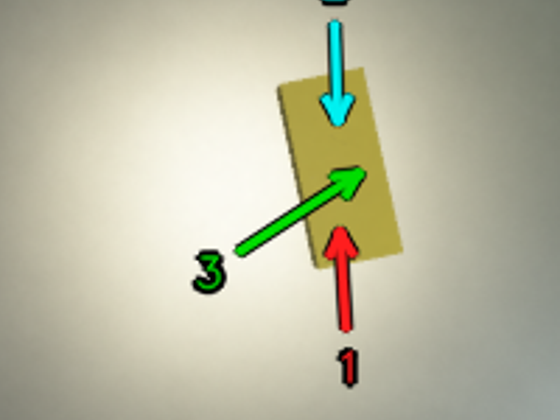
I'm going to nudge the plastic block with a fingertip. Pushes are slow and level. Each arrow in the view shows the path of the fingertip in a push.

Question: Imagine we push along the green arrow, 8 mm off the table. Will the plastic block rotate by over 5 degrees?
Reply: Yes
